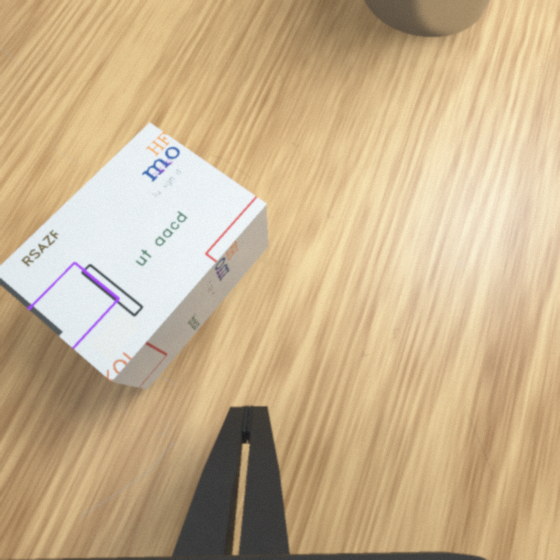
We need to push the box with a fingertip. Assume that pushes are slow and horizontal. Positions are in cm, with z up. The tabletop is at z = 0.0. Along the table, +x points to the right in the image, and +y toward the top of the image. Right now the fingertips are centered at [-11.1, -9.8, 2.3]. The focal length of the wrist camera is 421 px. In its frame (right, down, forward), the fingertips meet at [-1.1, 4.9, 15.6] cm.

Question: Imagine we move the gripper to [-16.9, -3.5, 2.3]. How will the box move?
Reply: It slides, and turns clockwise by about 35° (seen from above).
